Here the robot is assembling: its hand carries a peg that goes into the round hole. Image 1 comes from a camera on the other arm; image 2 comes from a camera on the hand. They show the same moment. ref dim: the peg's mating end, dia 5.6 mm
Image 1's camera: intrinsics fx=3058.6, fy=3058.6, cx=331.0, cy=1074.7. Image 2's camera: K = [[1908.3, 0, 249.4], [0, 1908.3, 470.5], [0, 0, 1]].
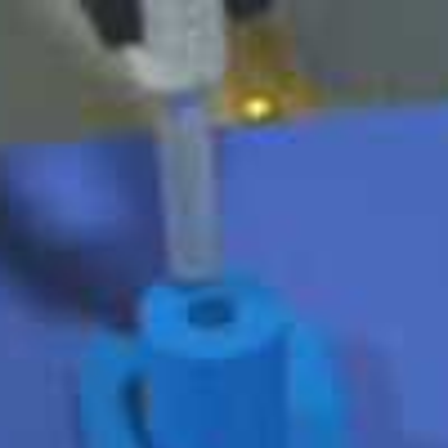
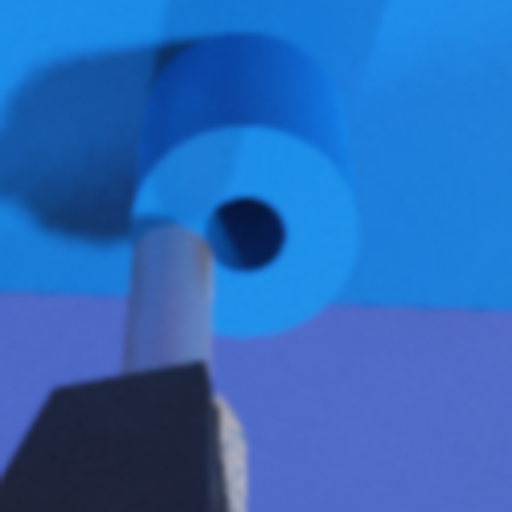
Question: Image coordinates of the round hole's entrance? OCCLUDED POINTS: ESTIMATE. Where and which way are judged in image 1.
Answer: [211, 312]
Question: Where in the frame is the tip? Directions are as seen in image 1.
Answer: [195, 272]
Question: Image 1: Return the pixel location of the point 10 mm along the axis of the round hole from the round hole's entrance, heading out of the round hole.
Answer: [207, 234]
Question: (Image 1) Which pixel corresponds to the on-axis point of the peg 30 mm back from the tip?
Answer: [176, 25]
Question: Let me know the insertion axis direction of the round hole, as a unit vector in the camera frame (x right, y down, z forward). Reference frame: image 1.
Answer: [0.01, 0.63, 0.78]
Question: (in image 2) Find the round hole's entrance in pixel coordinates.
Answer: [245, 235]
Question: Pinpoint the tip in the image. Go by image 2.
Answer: [172, 257]
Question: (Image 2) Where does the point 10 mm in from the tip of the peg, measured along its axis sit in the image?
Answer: [168, 324]
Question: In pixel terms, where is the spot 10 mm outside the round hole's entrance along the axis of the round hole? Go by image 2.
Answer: [245, 297]
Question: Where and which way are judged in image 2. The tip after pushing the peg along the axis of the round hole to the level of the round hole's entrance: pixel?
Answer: [173, 246]
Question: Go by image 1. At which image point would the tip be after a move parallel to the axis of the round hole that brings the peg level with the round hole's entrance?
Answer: [196, 285]
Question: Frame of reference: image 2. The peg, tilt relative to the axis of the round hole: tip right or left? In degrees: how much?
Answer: Left, 0.1°
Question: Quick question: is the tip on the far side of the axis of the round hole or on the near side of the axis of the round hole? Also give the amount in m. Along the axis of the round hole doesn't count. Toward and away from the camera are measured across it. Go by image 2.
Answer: Far side, 0.0010 m
